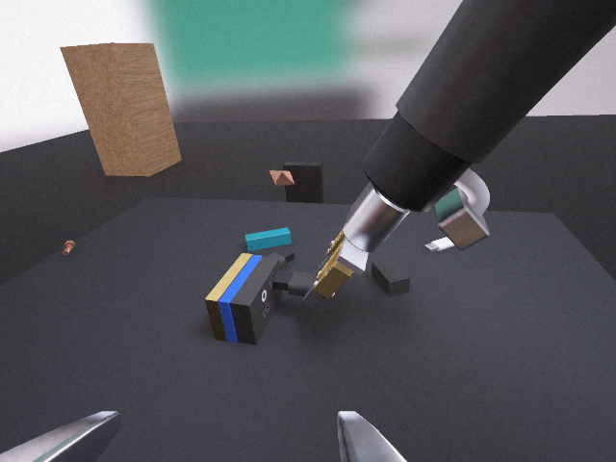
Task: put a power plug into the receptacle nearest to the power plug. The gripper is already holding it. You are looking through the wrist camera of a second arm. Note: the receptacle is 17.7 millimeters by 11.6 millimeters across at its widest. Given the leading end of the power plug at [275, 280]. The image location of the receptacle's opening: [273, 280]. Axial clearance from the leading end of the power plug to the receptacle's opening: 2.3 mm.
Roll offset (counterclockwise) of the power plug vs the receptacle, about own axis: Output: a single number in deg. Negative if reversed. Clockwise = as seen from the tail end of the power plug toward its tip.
0
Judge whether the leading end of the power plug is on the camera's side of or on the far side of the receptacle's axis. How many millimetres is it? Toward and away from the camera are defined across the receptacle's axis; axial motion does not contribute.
Hard to tell from this view: somewhere between 3.0 mm to the camera's side and 10.0 mm to the far side. A closer look or another angle would help.
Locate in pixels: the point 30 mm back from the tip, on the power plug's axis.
[304, 284]
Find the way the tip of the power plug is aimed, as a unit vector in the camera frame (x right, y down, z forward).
[-0.96, -0.08, 0.26]
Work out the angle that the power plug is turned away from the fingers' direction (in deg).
57°
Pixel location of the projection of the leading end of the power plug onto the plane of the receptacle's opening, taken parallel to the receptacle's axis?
[273, 280]
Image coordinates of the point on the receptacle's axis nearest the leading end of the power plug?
[275, 280]
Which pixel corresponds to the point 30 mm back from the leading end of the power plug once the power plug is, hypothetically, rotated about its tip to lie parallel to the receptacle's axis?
[304, 284]
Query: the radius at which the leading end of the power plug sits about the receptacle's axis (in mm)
0.1 mm
